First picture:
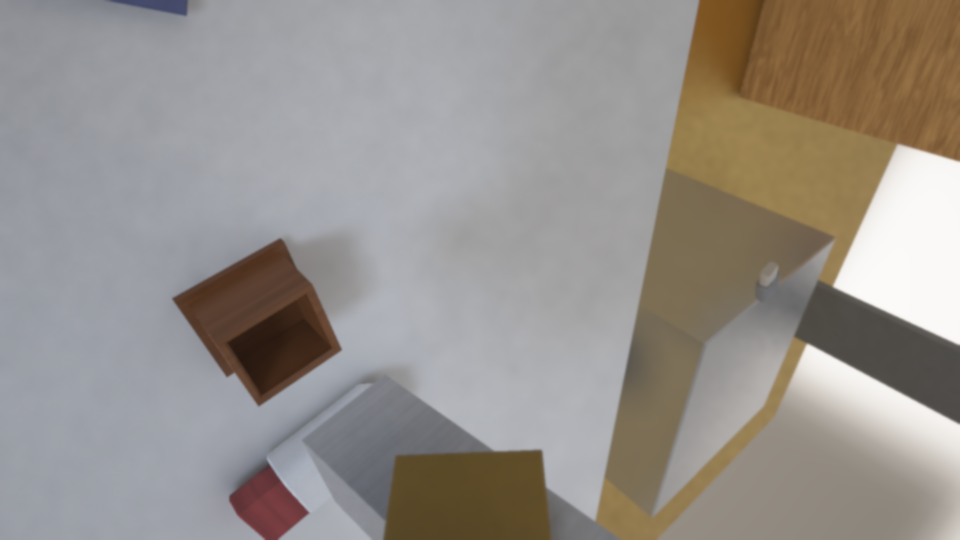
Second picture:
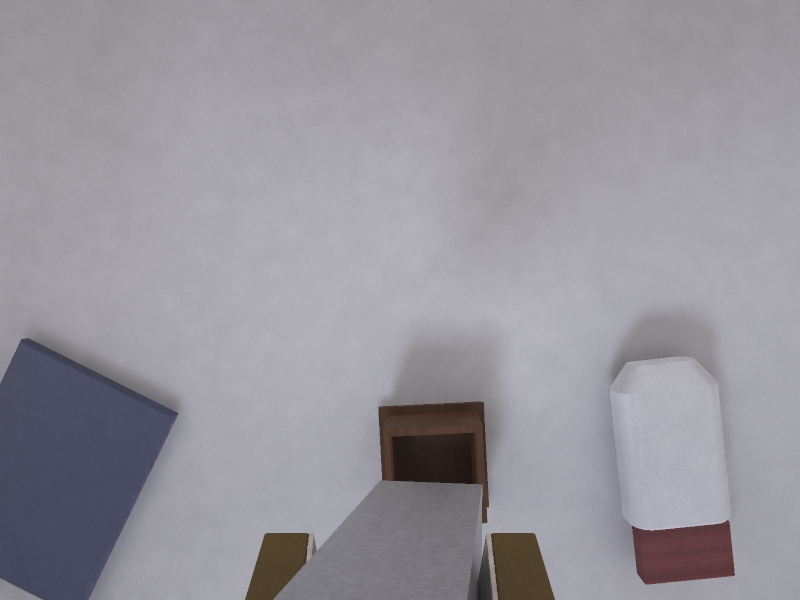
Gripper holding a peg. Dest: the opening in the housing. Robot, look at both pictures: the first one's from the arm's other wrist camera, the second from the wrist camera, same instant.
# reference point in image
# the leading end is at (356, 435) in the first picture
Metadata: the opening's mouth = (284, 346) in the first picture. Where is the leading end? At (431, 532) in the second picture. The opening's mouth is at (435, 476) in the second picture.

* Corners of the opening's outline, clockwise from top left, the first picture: (228, 343), (307, 294), (333, 349), (262, 397)
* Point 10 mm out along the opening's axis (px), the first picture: (305, 371)
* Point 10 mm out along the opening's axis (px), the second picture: (436, 489)
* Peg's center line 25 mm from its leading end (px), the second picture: (413, 580)
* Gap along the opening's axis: 32.6 mm
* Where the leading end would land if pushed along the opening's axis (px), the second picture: (428, 479)
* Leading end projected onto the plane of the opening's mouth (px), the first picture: (279, 343)
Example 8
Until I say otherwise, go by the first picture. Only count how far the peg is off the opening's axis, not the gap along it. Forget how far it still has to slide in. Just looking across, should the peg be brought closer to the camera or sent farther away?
farther away
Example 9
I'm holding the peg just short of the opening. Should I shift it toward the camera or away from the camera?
I should shift it away from the camera.
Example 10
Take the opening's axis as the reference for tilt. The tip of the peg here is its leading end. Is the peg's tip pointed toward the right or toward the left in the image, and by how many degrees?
Toward the left, 7°
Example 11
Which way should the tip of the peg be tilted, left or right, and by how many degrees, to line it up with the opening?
Right, 7 degrees
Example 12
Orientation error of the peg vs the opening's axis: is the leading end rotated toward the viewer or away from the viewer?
Away
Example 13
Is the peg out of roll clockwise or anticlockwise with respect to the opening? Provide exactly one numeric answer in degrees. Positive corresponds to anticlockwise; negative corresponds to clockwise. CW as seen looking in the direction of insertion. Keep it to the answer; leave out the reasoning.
-3
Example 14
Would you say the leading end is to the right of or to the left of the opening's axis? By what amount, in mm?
Left, 0.4 mm
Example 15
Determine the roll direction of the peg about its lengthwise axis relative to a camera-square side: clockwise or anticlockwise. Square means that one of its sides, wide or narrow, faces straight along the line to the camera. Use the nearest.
Clockwise
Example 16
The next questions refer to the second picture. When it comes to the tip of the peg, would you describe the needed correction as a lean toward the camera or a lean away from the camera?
Toward
